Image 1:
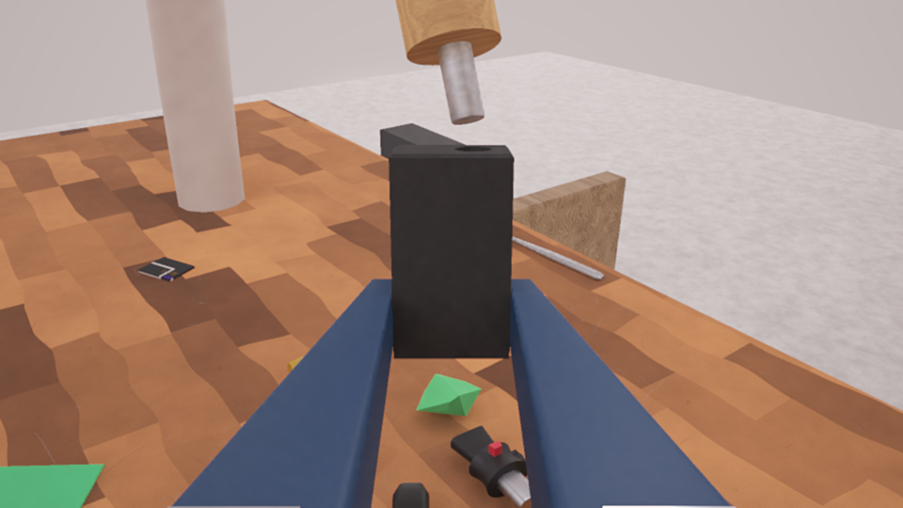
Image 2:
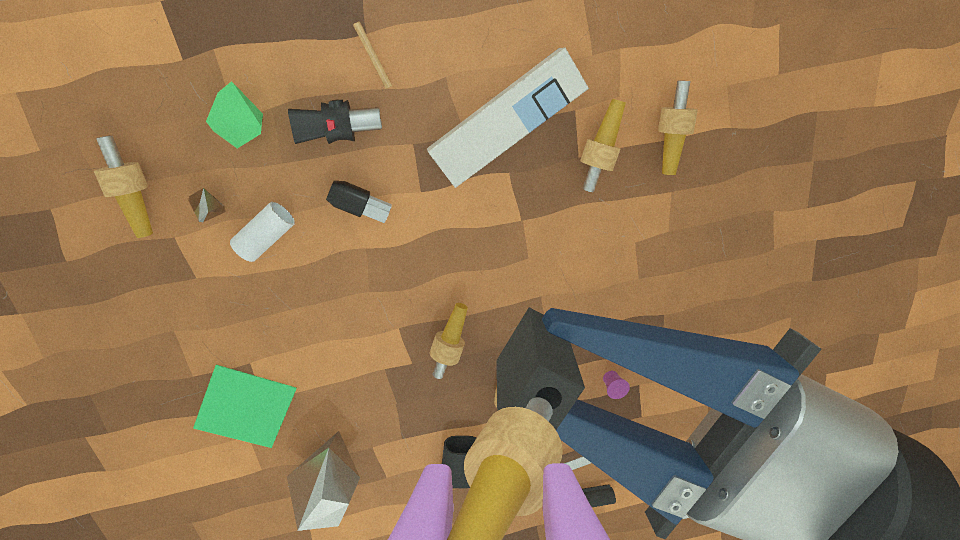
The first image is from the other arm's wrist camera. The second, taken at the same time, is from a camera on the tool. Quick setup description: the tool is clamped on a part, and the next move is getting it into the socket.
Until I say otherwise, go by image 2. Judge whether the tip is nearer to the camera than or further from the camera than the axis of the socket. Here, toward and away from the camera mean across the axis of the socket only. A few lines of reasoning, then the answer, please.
Image 2: tip at (540, 408), socket at (548, 398)
Image 1: tip at (468, 120), socket at (473, 149)
Let g be the gap along the axis, d the offset away from image 2's camera, and s the offset to the right in image 2
s ≈ -3.0 mm
In image 2 it looks 2.4 mm out along the axis: 0.54 g + 0.84 d + 0.01 s = 2.4
In image 1 it looks 6.4 mm out along the axis: 0.99 g - 0.09 d - 0.1 s = 6.4
Solving: g = 6.1 mm, d = -1.0 mm
Answer: nearer
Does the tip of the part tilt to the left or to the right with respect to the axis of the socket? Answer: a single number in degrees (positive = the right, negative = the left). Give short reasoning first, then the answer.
Tip at (540, 408)
30 mm back along its center line: (506, 475)
If it were straight, that would be at (551, 479)
The difference has a component of 44.4 px to the left
At about 4.08 px/mm, that's 44.4 / 4.08 = 10.9 mm
Its back end leans asin(10.9 / 30) = 21° that way, so its tip points to the right
Answer: 21
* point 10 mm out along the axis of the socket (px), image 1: (473, 103)
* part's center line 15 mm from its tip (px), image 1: (455, 55)
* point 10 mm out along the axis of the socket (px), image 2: (552, 417)
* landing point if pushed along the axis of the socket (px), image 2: (538, 397)
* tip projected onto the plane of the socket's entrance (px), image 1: (468, 147)
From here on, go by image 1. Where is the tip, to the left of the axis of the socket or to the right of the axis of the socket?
left
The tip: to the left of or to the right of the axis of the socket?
left
